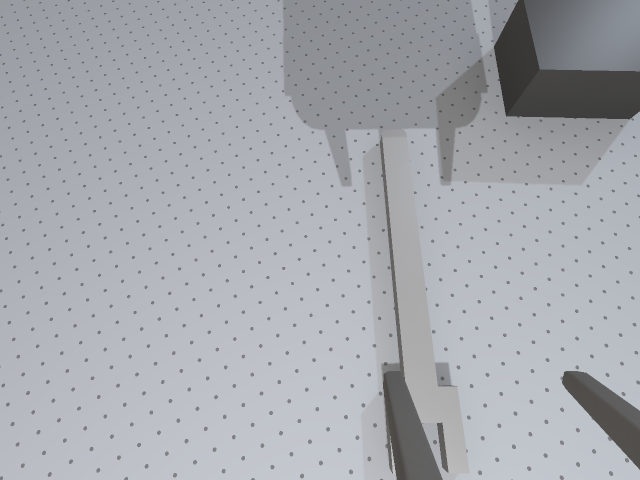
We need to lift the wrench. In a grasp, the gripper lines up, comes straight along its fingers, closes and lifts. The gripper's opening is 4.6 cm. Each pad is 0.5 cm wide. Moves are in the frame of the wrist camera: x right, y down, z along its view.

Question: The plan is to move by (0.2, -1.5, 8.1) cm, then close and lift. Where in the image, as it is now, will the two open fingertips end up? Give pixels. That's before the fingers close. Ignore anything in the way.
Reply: (367, 287) and (454, 287)

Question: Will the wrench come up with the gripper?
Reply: Yes

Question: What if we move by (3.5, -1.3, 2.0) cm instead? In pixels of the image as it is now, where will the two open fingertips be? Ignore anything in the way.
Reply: (487, 316) and (622, 316)

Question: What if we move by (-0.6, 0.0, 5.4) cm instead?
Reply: (358, 328) and (461, 328)

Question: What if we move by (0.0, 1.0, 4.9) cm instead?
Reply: (374, 354) and (481, 354)

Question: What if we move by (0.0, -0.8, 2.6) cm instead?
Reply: (384, 327) and (511, 326)
